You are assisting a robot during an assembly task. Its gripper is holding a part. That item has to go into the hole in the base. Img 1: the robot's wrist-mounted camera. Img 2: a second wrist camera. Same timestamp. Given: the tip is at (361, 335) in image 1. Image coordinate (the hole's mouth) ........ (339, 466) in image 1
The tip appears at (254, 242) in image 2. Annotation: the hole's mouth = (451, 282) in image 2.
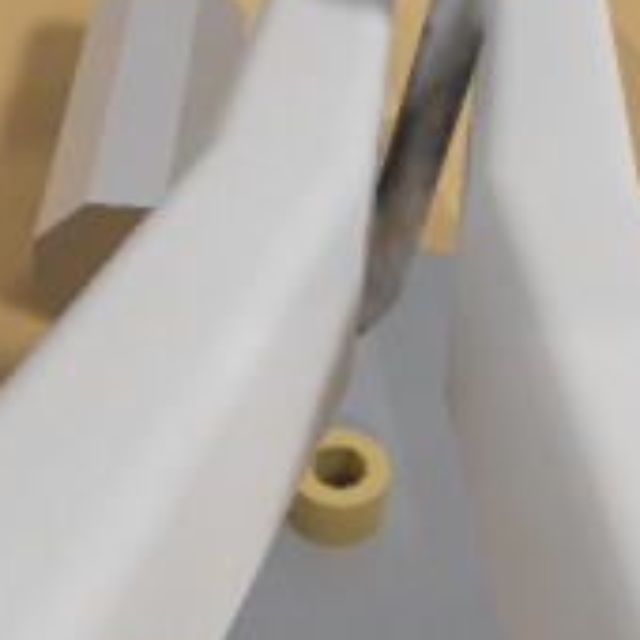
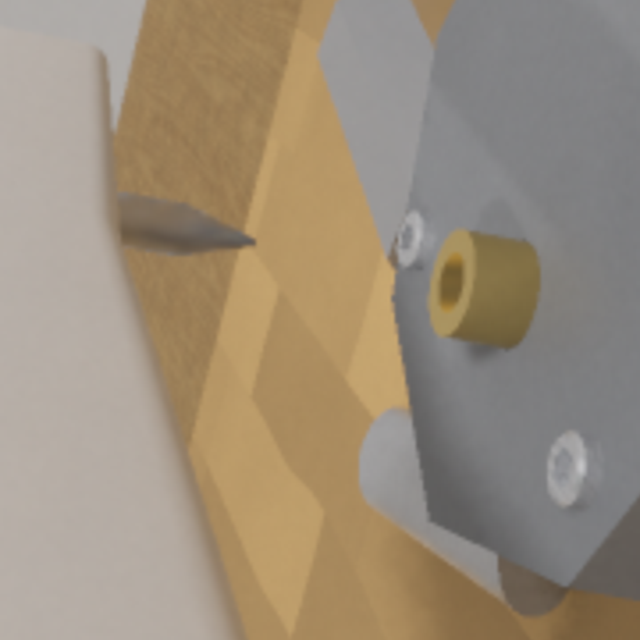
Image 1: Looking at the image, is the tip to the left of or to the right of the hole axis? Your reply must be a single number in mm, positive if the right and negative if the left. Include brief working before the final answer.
Tip at (361, 335), hole at (339, 466)
Gap along the axis ≈ 17.2 mm
Pushed straight in, it lands at (345, 472)
Its miss has a component of 7.1 px to the right
Scale that way ≈ 11.03 px/mm
Offset = 7.1 / 11.03 = 0.6 mm
Answer: 0.6
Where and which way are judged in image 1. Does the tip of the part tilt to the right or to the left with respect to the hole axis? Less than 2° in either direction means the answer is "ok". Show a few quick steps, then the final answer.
Tip at (361, 335)
30 mm back along its center line: (432, 102)
If it were straight, that would be at (394, 46)
The difference has a component of 43.1 px to the right
At about 13.48 px/mm, that's 43.1 / 13.48 = 3.2 mm
Its rear end leans asin(3.2 / 30) = 6° that way, so its tip points to the left
Answer: left
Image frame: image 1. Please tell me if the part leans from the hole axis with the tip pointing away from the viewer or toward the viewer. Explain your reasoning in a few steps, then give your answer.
If it were straight, the part would be seen about 46° from end-on
It's seen about 36° from end-on
Its rear end leans 46 - 36 = 10° toward the viewer, so its tip points away from the viewer
Answer: away
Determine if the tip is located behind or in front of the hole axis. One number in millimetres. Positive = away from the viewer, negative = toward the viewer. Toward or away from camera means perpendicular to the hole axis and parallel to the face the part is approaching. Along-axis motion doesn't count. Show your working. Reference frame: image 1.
Image 1: tip at (361, 335), hole at (339, 466)
Image 2: tip at (254, 242), hole at (451, 282)
Let g be the gap along the axis, d the offset away from image 1's camera, and s the offset to the right in image 1
s ≈ 0.6 mm
In image 1 it looks 11.1 mm out along the axis: 0.67 g + 0.74 d = 11.1
In image 2 it looks 15.7 mm out along the axis: 0.93 g + 0.3 d - 0.21 s = 15.7
Solving: g = 17.2 mm, d = -0.6 mm
Answer: -0.6
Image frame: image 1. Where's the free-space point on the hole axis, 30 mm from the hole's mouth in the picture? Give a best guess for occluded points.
(367, 214)
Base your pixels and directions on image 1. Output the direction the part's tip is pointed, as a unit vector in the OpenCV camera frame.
[-0.18, 0.67, 0.72]
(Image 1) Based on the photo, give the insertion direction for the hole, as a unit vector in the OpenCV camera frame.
[-0.09, 0.81, 0.58]
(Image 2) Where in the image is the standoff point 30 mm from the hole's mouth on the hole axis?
(101, 215)
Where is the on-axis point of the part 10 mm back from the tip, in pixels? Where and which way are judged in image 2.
(144, 223)
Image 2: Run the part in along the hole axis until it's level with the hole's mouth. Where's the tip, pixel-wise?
(455, 281)
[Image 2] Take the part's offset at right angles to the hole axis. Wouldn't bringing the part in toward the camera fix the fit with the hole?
No
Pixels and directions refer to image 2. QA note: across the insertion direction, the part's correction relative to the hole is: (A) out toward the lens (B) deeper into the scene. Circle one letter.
B
